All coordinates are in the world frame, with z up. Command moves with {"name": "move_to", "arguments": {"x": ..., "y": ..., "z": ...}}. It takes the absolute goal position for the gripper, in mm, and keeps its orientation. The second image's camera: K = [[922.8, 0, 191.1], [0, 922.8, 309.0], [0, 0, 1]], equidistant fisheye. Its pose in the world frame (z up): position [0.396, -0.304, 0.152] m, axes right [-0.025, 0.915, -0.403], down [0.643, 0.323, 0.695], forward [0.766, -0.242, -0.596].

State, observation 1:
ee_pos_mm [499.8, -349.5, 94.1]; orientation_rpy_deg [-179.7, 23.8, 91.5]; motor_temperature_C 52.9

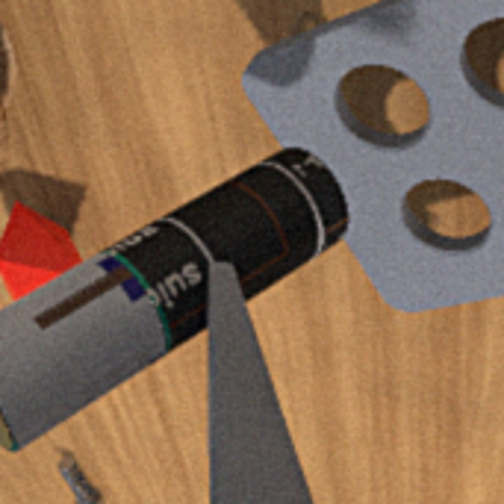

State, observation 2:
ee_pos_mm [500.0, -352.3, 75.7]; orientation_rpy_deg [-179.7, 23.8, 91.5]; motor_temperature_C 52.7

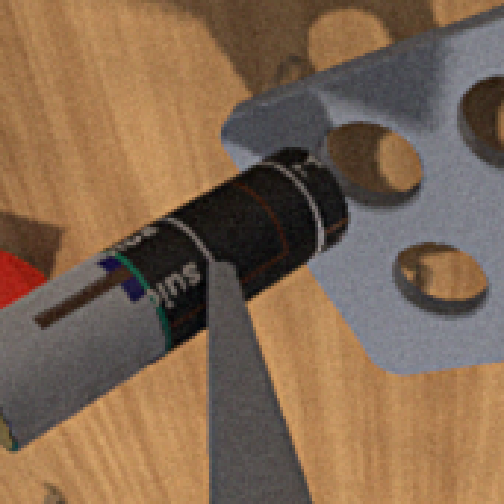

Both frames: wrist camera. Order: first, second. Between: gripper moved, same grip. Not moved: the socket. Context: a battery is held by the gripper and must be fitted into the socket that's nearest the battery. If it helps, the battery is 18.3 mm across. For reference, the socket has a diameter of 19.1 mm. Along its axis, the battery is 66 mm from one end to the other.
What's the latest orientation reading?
[-179.7, 23.8, 91.5]

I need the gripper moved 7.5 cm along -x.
{"name": "move_to", "arguments": {"x": 425.0, "y": -352.3, "z": 75.7}}
